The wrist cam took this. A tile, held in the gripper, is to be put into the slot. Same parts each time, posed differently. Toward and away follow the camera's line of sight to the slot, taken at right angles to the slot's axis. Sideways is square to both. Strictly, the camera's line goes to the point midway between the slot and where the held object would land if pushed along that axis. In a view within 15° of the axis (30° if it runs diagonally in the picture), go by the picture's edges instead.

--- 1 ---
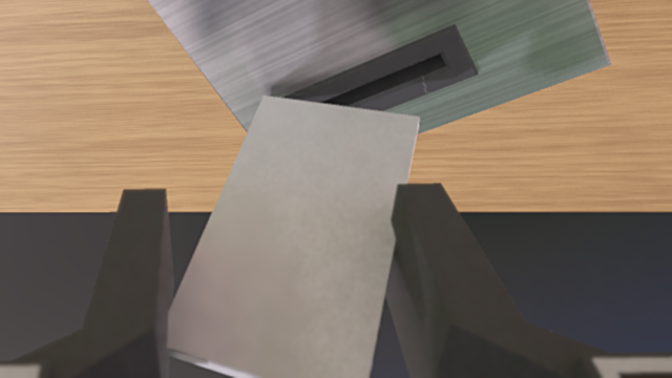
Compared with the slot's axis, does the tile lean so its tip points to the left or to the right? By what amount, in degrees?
right, 16°
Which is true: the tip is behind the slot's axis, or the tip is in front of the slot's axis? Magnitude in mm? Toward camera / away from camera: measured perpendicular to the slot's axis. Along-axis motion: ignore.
behind, 0.1 mm
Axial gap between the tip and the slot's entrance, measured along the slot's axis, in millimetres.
4.0 mm

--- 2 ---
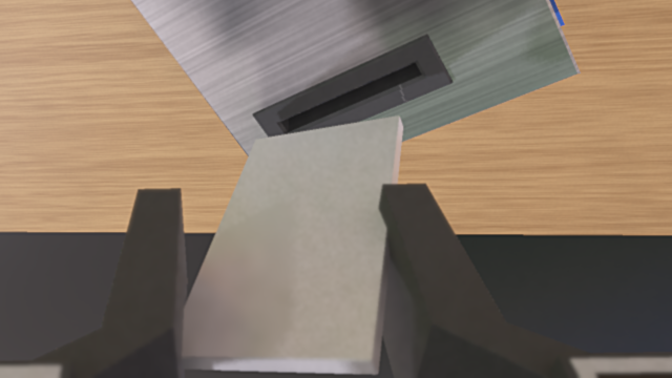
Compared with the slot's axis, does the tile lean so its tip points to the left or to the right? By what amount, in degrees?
right, 10°
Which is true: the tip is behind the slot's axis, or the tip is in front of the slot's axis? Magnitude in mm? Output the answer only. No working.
behind, 2.3 mm
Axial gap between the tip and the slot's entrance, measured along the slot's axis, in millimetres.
7.0 mm

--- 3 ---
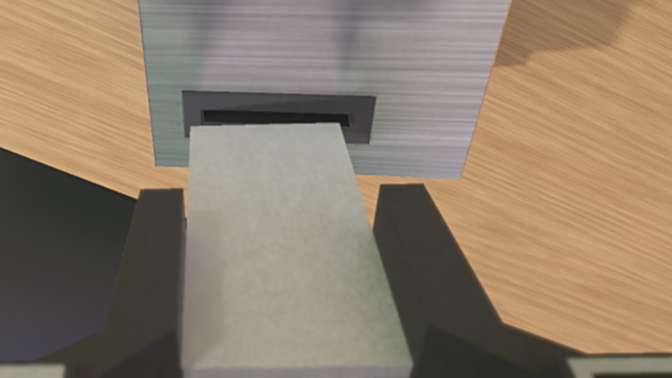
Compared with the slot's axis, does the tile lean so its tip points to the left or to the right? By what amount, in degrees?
left, 5°
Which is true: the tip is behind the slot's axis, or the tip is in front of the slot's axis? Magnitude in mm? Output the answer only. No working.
in front, 0.4 mm
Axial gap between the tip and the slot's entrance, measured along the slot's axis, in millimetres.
3.5 mm

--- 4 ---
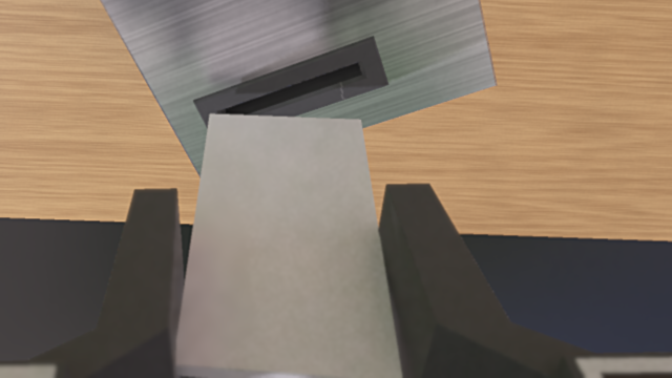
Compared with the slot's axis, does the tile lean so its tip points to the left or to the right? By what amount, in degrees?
right, 6°
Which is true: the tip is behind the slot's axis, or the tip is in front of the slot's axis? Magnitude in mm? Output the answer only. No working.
behind, 0.9 mm
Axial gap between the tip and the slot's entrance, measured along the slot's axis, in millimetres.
7.1 mm

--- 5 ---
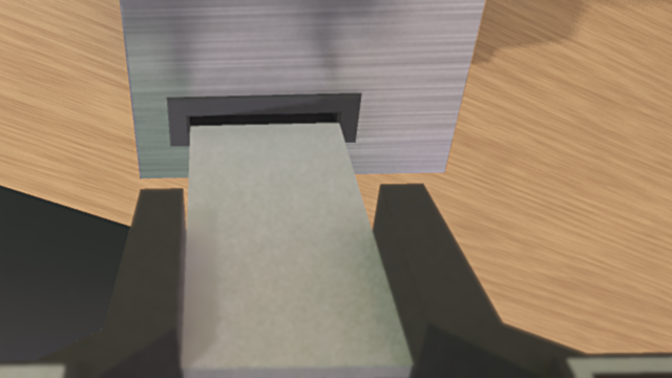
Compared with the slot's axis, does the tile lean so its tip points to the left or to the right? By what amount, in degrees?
0°
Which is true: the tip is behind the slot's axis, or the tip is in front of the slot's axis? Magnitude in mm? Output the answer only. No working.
0.0 mm
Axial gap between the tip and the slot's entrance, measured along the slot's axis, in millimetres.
2.2 mm

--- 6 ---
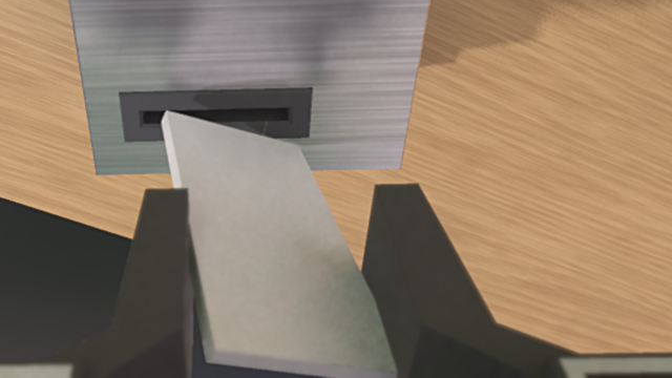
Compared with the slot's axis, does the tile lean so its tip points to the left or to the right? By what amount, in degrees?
left, 10°
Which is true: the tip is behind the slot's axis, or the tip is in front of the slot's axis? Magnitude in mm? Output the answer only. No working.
behind, 1.5 mm
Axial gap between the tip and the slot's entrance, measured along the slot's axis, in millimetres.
3.2 mm

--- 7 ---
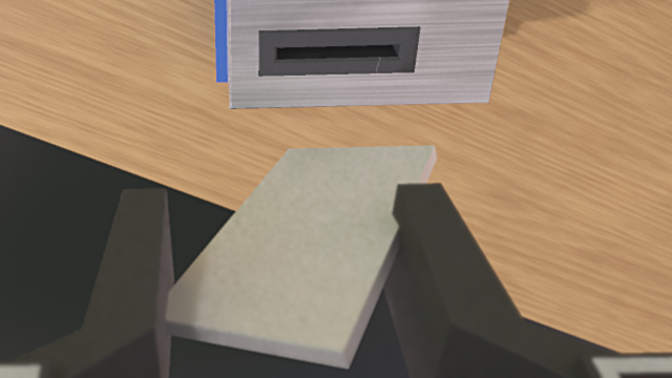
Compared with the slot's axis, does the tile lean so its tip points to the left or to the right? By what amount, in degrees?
right, 26°
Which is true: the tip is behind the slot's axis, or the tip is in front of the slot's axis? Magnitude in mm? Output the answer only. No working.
behind, 3.9 mm
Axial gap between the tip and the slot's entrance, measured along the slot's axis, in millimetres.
34.3 mm

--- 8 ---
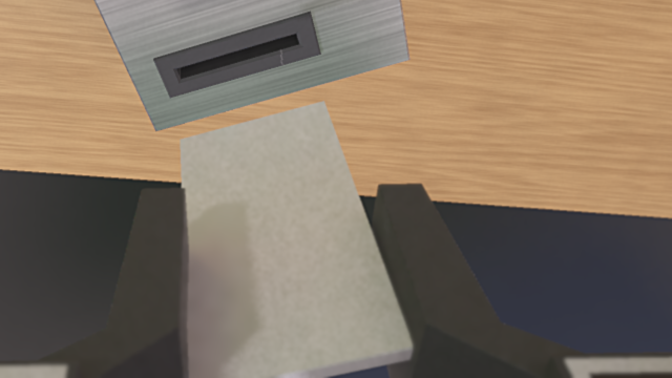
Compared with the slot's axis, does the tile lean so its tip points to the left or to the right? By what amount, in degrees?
left, 1°
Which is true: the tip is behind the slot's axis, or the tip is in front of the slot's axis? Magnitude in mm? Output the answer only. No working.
in front, 2.2 mm
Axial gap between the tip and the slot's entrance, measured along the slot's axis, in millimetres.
27.5 mm
